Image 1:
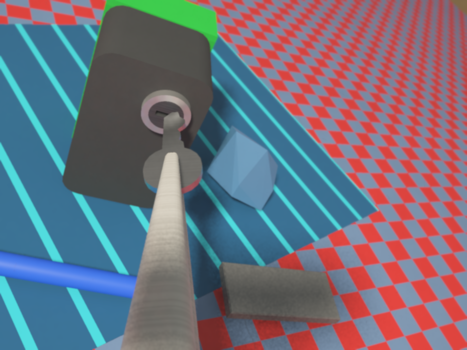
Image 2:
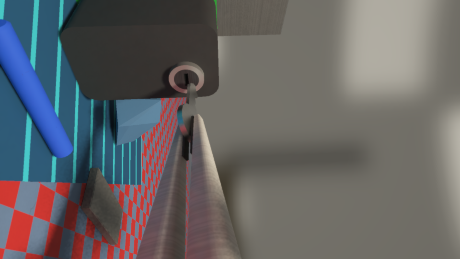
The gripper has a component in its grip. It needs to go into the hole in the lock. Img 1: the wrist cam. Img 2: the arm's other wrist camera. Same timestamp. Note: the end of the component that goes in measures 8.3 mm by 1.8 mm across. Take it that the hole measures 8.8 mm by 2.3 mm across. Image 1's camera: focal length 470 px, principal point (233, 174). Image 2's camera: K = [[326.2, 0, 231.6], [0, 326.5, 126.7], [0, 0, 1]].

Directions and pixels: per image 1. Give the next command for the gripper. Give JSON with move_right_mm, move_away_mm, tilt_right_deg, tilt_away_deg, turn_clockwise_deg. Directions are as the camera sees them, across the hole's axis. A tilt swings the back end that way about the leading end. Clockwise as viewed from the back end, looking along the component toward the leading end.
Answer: {"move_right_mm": -3.5, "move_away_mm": 2.7, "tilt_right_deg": 0, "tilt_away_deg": -2, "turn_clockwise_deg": 26}
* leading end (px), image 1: (175, 114)
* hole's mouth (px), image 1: (166, 115)
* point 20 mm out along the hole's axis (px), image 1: (164, 148)
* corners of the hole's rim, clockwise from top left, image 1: (156, 110), (177, 116), (175, 120), (154, 114)
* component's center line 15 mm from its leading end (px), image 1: (174, 139)
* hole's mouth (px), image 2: (186, 79)
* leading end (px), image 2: (193, 85)
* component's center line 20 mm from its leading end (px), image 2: (191, 109)
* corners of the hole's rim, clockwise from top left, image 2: (183, 73), (187, 73), (189, 85), (185, 85)
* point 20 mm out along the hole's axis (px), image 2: (185, 102)
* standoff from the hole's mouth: 2.2 mm
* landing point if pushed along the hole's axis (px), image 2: (193, 83)
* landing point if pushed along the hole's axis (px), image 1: (175, 110)
